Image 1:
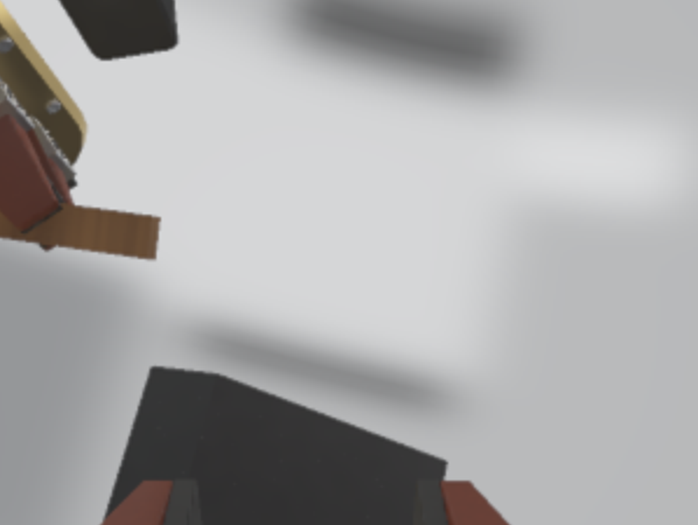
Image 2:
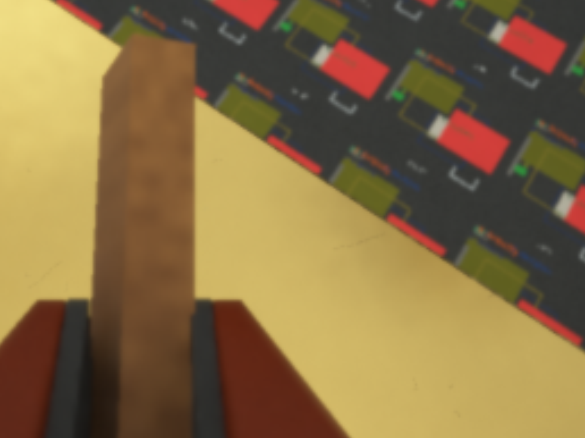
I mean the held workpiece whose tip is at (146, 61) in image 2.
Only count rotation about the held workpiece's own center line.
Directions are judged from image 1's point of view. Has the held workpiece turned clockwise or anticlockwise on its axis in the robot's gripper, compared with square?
Anticlockwise
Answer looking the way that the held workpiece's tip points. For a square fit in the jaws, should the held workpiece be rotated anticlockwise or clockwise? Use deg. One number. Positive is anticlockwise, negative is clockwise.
19
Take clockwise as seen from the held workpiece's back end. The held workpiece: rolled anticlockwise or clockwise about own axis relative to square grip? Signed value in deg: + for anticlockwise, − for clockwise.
-19
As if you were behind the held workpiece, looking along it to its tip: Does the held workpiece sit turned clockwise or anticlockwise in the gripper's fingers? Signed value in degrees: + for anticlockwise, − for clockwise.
-19
